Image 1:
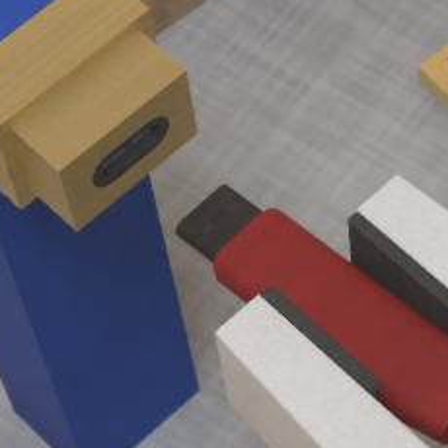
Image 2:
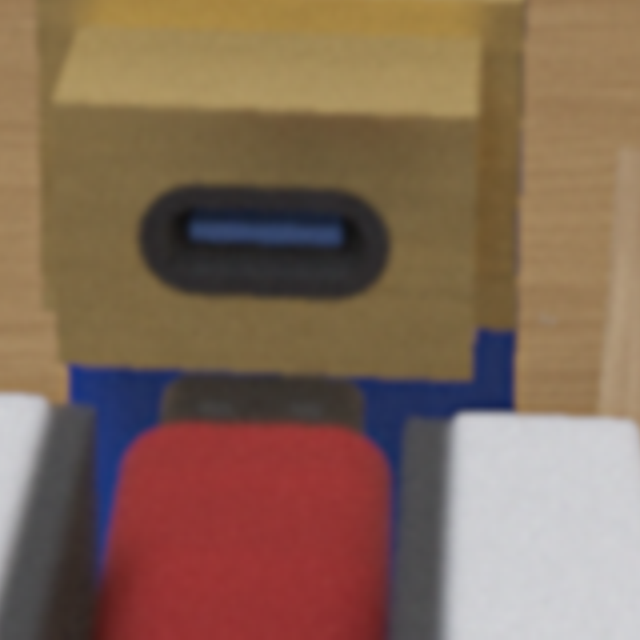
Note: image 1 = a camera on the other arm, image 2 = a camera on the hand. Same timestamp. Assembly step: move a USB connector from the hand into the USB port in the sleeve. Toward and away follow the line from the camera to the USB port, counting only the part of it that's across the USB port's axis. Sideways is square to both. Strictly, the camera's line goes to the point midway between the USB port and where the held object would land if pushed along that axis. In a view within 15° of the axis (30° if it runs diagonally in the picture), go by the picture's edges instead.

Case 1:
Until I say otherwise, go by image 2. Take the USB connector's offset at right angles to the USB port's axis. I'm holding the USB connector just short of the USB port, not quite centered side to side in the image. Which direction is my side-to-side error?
Rightward.
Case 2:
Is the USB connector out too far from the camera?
Yes
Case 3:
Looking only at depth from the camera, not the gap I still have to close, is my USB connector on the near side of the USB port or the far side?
It's on the far side.
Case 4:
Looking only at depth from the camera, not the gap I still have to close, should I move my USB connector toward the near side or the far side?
Toward the near side.
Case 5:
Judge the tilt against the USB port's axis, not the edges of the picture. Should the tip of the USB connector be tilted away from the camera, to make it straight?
No
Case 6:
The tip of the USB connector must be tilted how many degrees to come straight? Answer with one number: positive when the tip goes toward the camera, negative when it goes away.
+5°
